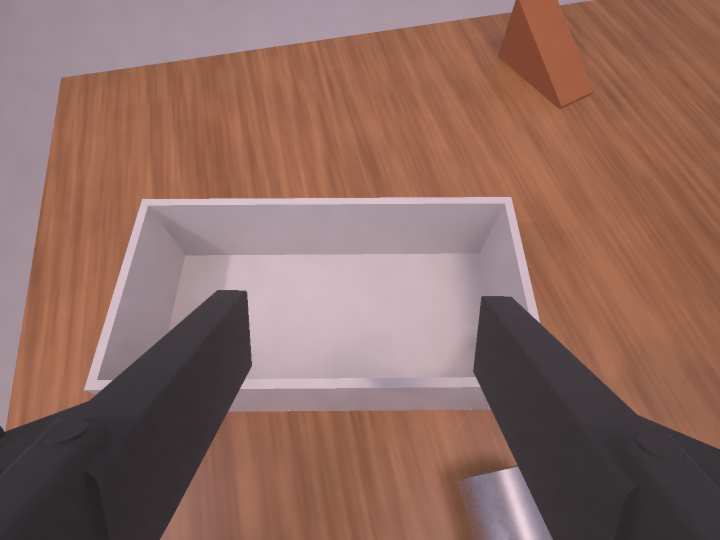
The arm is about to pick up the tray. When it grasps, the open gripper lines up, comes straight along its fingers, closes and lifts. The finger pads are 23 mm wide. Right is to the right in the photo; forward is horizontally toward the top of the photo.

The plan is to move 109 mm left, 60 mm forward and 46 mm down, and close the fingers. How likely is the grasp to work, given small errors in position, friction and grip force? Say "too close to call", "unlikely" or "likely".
unlikely

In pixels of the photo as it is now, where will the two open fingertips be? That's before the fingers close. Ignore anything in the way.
(47, 238) and (187, 241)

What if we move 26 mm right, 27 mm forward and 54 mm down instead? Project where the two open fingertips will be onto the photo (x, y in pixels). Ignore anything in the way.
(349, 313) and (497, 317)

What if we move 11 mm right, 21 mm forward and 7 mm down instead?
(297, 273) and (495, 278)

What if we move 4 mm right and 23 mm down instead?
(279, 354) and (471, 359)

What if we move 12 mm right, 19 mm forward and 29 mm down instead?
(308, 308) and (482, 312)

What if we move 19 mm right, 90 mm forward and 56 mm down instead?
(336, 198) and (461, 200)

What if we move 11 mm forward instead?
(254, 293) and (471, 298)
